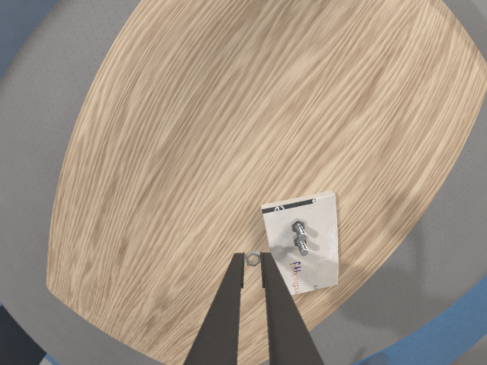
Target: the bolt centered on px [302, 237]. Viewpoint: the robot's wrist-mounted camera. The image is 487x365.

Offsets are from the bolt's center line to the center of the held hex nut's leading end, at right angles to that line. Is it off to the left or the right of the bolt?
left
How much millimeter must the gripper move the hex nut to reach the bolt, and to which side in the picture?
35.9 mm to the right
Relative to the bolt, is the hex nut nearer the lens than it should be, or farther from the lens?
Farther
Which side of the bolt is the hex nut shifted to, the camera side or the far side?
The far side, 2.3 mm.
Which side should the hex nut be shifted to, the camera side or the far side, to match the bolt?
The camera side, 2.3 mm.
